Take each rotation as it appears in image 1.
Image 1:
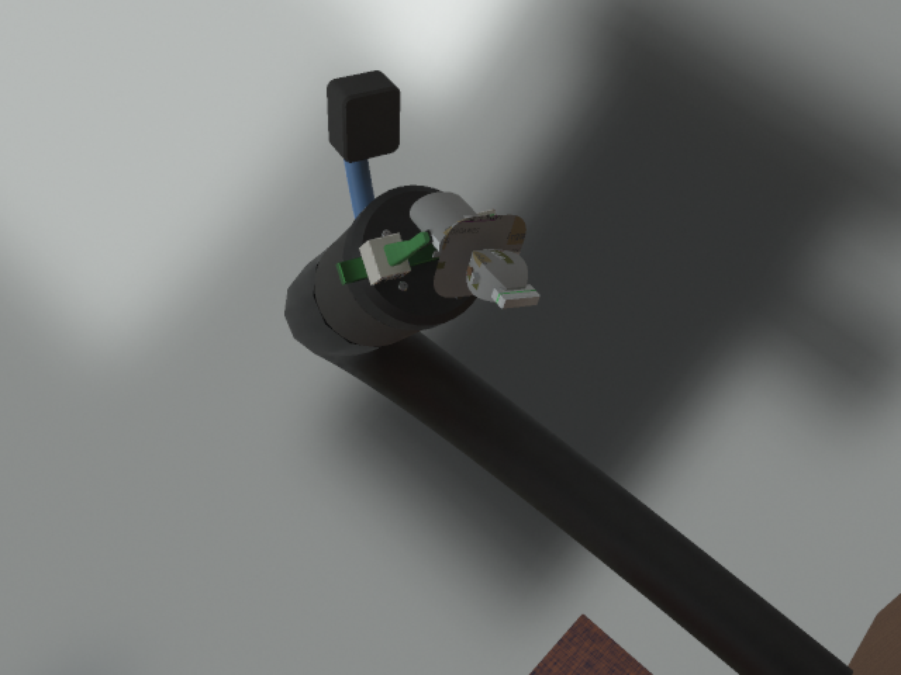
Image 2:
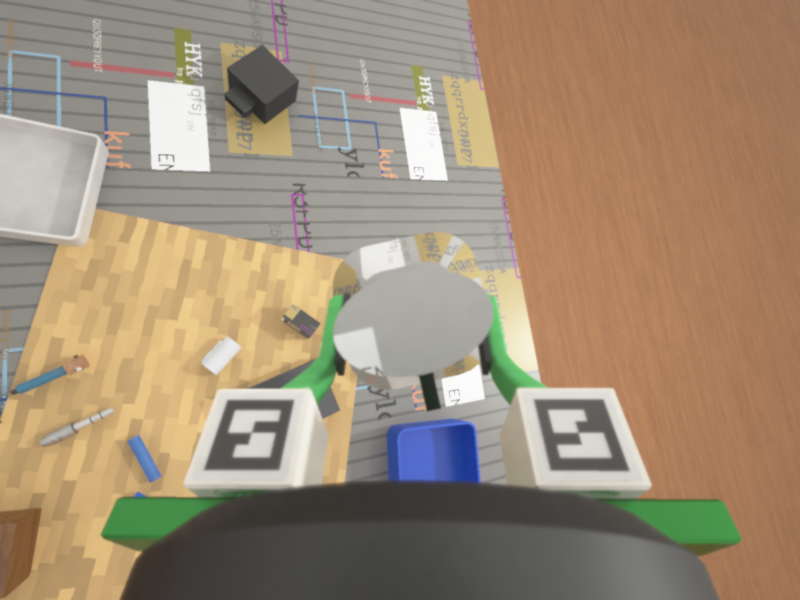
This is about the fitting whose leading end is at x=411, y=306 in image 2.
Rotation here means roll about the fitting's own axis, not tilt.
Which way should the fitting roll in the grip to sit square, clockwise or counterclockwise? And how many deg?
12° counterclockwise
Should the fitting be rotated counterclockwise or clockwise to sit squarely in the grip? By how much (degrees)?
12° counterclockwise
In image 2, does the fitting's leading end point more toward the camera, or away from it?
Away
